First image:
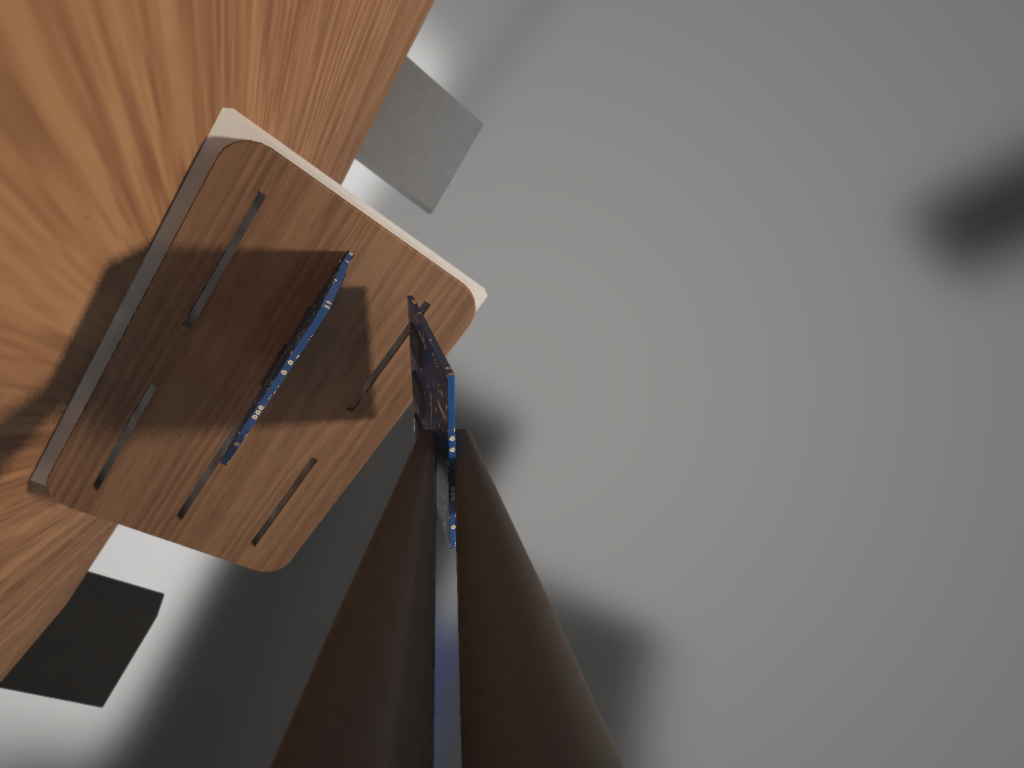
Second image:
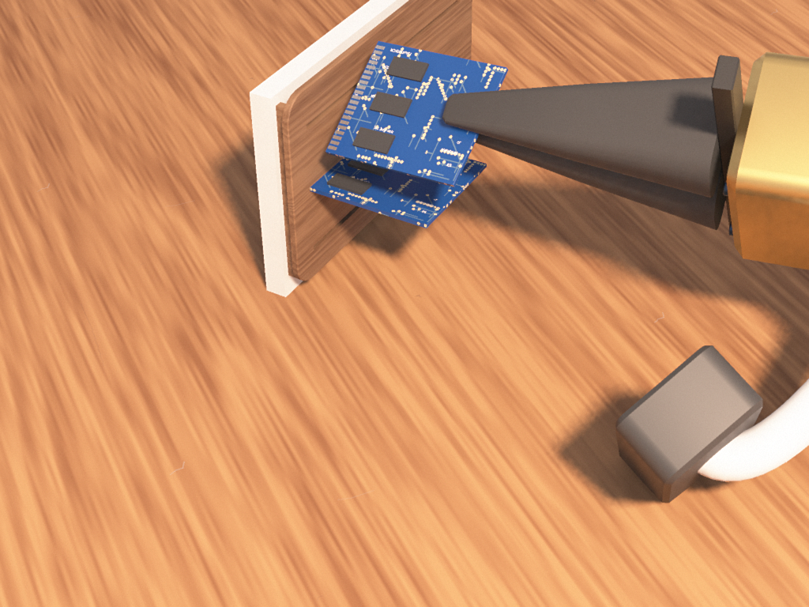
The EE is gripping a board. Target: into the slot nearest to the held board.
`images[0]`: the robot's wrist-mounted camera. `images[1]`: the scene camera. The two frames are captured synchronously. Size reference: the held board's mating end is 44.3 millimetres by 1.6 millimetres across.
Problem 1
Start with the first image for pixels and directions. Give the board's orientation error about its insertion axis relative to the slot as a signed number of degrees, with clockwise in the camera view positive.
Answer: -36°

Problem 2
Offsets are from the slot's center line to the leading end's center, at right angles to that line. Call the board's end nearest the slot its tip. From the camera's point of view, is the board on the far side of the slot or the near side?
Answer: The near side

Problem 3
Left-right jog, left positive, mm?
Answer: 8.0 mm

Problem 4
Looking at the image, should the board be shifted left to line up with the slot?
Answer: Yes

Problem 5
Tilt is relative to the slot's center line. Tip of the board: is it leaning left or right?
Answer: Left.
